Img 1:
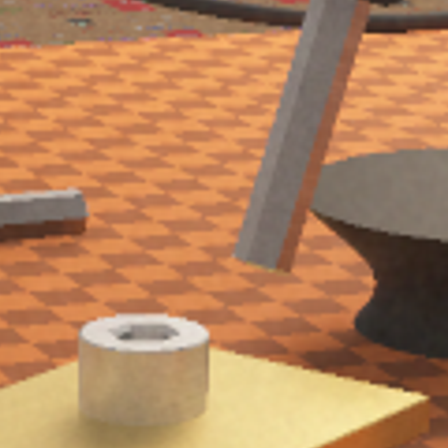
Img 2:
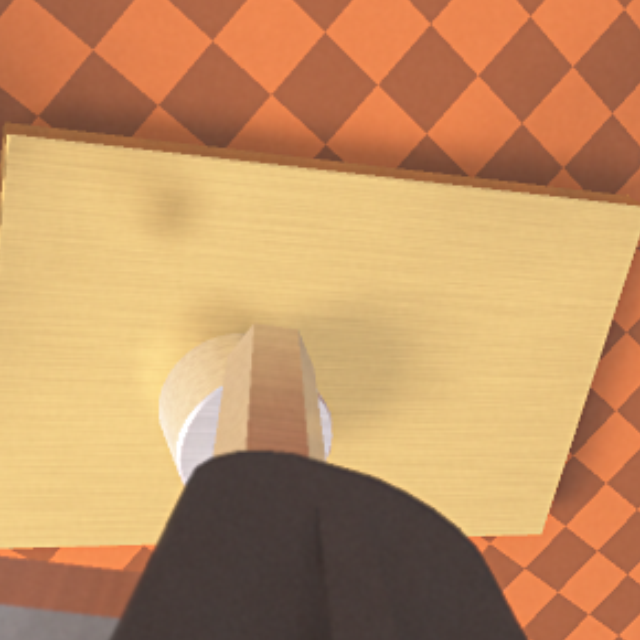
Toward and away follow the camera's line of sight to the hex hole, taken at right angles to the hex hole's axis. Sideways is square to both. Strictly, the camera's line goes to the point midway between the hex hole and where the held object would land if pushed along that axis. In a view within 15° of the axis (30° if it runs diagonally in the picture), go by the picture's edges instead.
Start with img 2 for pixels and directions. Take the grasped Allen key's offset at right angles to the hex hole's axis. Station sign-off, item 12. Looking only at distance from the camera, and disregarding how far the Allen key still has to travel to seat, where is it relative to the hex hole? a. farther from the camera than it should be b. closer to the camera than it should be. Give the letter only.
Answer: b

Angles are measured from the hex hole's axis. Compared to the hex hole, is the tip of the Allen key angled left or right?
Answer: Right.

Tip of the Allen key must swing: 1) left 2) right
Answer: 1

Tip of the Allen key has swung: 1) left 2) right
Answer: 2

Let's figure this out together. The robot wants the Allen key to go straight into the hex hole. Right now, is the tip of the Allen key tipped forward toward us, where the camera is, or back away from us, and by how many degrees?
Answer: Back away from us, 16 degrees.

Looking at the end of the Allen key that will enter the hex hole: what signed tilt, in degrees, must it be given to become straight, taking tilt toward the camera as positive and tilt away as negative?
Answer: 16°

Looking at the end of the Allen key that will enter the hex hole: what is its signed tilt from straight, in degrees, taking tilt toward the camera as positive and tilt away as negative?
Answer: -16°
